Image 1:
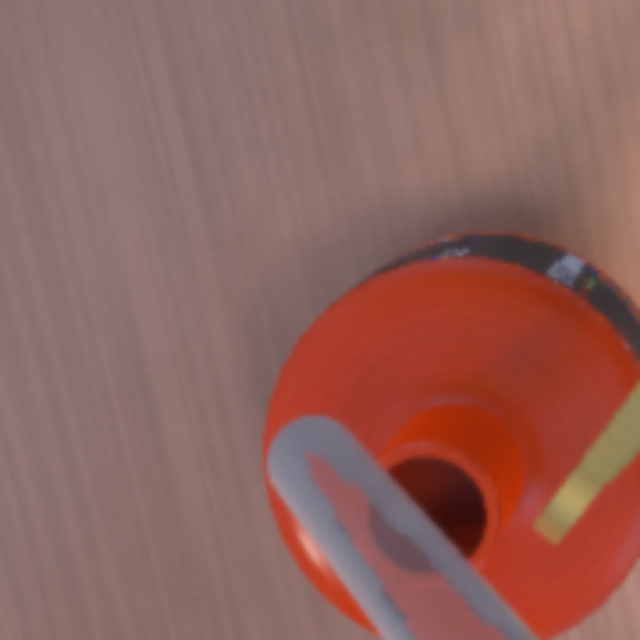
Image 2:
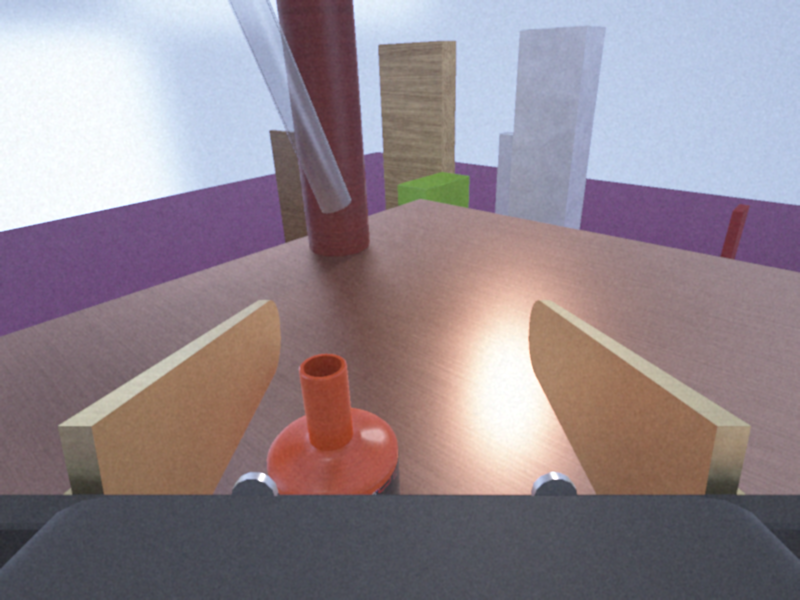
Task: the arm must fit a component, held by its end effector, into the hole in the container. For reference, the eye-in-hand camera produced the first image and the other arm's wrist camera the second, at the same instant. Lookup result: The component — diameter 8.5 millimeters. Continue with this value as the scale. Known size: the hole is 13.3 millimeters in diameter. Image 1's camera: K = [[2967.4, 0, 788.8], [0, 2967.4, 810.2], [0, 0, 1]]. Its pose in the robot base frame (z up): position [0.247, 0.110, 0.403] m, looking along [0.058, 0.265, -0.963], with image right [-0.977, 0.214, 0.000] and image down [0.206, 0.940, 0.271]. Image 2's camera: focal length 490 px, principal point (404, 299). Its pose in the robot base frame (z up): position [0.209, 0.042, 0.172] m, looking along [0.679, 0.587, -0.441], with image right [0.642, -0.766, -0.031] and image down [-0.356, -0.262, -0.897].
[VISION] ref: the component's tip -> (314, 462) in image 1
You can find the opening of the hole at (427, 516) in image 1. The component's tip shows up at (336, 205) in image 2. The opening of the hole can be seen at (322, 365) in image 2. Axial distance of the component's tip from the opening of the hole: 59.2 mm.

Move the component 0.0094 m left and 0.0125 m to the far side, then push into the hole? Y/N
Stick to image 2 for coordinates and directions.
No. Swing the component's rear end 17.3° right and 5.7° to the far side, pivoting on its tip. Then make that move, and guide it straight in.
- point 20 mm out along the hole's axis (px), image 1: (404, 549)
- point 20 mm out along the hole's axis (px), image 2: (316, 314)
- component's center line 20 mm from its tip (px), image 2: (306, 134)
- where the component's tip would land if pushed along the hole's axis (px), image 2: (353, 383)
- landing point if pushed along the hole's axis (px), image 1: (397, 376)

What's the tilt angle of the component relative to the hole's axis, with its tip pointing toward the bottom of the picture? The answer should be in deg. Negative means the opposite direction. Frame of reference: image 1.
-2.9

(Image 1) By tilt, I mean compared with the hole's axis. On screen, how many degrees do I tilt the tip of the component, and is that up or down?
2.9°, down
